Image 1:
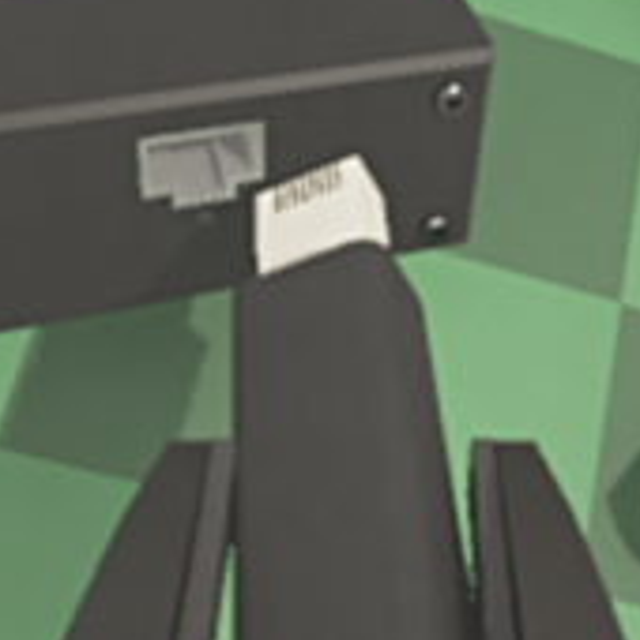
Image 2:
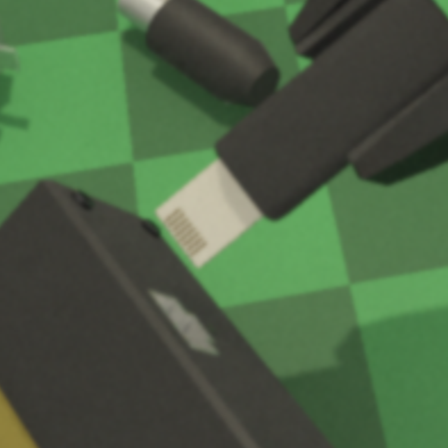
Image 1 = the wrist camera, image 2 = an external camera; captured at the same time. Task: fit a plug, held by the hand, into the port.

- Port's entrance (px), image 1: (203, 159)
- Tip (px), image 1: (319, 194)
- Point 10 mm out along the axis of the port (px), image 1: (219, 222)
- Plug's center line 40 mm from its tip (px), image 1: (349, 534)
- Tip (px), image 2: (181, 237)
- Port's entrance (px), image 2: (183, 322)
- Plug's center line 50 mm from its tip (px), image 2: (412, 46)
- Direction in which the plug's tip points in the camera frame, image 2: [-0.76, 0.64, 0.12]
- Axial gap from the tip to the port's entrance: 8.6 mm
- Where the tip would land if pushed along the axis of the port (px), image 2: (146, 276)
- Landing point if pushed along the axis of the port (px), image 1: (301, 143)
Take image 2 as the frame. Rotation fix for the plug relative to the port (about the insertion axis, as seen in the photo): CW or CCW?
CW
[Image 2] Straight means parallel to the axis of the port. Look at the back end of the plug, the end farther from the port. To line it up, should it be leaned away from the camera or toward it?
Away
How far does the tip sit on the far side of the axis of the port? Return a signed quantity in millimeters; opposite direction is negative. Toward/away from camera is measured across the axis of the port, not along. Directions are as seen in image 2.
5.7
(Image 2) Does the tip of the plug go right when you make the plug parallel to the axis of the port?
Yes
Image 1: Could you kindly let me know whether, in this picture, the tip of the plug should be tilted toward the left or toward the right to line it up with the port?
The tip should be tilted toward the left.
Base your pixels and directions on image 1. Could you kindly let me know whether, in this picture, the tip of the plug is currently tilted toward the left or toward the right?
The tip is tilted toward the right.
